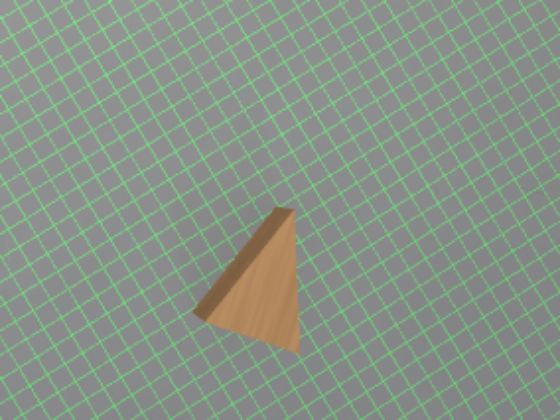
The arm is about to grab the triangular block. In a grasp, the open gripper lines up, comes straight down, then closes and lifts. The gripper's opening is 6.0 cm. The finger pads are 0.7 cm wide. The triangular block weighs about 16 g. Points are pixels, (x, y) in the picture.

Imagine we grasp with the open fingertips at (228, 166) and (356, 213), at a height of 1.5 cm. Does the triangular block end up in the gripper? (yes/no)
no
